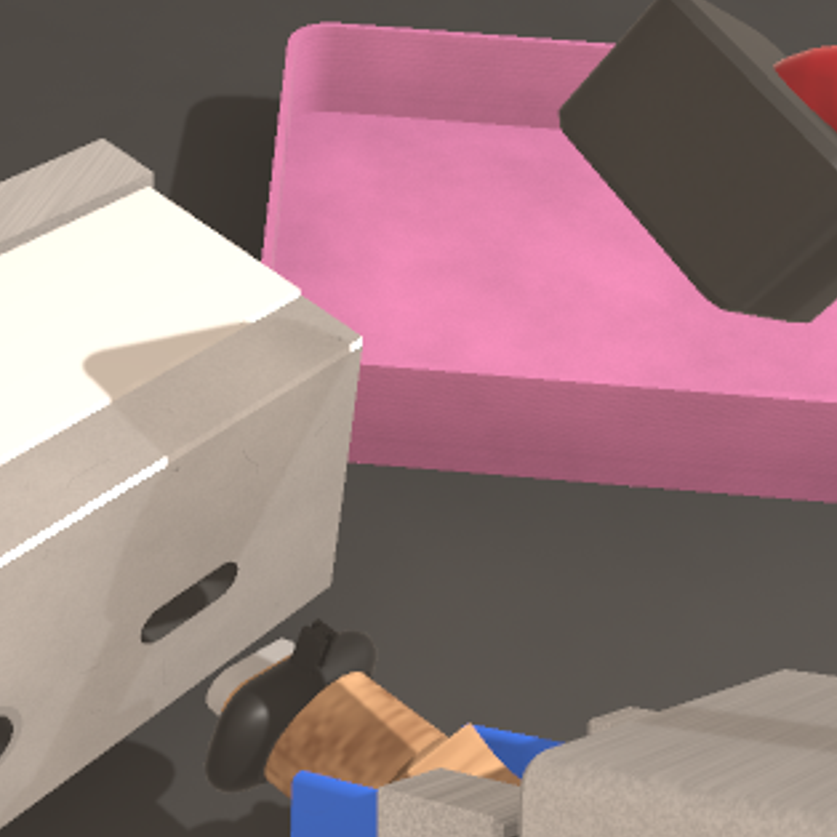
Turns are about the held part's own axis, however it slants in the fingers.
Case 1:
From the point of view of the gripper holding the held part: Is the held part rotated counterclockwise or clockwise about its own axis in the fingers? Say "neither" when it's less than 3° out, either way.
Counterclockwise
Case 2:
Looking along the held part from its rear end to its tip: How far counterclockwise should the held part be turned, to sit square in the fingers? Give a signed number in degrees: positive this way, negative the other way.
-9
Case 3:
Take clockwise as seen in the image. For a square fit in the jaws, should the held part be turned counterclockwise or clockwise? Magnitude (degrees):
9° clockwise
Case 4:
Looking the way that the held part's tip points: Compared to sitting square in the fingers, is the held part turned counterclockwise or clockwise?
Counterclockwise
